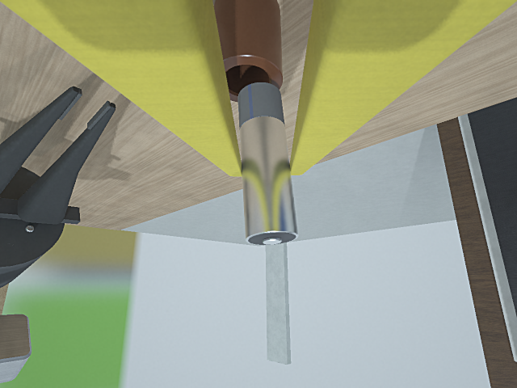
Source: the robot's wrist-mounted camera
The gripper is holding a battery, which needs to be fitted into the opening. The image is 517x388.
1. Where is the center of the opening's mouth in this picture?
(246, 82)
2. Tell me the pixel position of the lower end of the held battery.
(259, 97)
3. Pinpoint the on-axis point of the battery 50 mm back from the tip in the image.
(267, 192)
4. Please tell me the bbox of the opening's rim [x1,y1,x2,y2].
[223, 66, 269, 96]
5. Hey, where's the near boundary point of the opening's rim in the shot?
(246, 66)
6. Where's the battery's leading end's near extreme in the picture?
(259, 81)
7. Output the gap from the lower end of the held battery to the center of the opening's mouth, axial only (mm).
7.4 mm
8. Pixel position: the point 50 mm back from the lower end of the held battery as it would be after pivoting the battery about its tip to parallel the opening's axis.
(260, 196)
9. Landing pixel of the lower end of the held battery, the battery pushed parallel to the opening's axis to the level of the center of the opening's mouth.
(259, 84)
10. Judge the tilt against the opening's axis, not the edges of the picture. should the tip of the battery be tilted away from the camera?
no
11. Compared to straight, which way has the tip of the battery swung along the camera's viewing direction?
Away from the camera
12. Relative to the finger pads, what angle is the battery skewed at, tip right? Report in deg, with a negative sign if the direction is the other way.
-4
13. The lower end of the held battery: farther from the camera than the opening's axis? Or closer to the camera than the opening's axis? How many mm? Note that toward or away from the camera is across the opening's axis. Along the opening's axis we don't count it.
farther, 1.5 mm
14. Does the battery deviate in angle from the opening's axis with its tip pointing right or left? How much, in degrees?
left, 3°
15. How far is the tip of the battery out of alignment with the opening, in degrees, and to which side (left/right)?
3 degrees, left
